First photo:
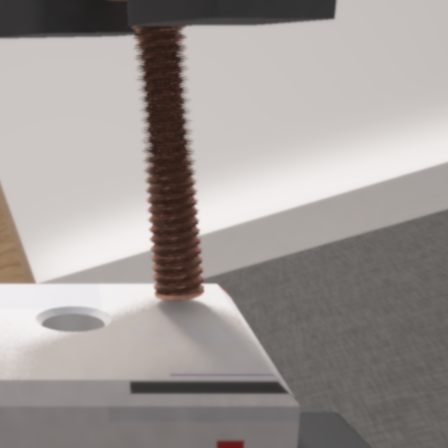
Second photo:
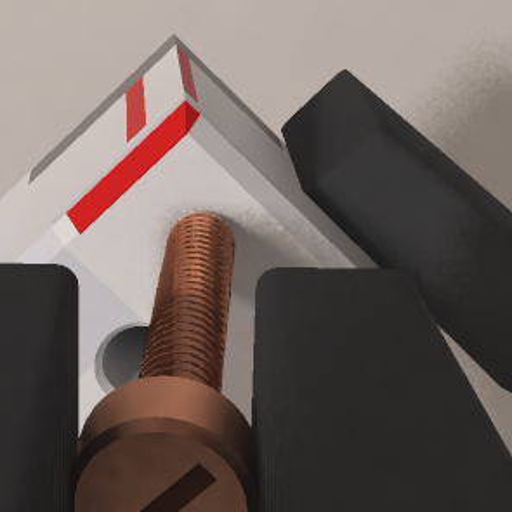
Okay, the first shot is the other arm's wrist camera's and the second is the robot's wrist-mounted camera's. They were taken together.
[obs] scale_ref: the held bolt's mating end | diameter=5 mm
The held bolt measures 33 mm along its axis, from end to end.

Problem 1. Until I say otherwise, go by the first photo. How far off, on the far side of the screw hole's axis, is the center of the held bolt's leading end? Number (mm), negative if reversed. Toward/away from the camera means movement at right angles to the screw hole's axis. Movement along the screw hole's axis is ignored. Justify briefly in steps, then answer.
The first photo: tip at [179, 294], screw hole at [73, 318]
The second photo: tip at [201, 242], screw hole at [140, 365]
Let g be the gap along the axis, d the offset away from the first photo's camera, and s the offset to the right in the first photo
s ≈ 9.9 mm
In the first photo it looks 2.3 mm out along the axis: 0.94 g + 0.33 d - 0.03 s = 2.3
In the second photo it looks -8.4 mm out along the axis: 0.46 g - 0.7 d - 0.55 s = -8.4
Solving: g = 1.0 mm, d = 4.9 mm
Answer: 4.9
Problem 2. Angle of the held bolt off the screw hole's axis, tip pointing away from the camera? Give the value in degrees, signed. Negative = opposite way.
-4
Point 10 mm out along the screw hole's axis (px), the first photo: [73, 210]
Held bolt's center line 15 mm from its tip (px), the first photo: [167, 137]
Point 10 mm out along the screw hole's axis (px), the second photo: [143, 436]
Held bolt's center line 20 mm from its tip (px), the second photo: [180, 381]
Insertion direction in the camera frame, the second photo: [-0.04, -0.20, 0.98]
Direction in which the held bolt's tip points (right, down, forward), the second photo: [0.08, -0.22, 0.97]
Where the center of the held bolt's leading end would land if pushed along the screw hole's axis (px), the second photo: [200, 237]
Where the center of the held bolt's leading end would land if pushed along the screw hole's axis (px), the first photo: [179, 303]
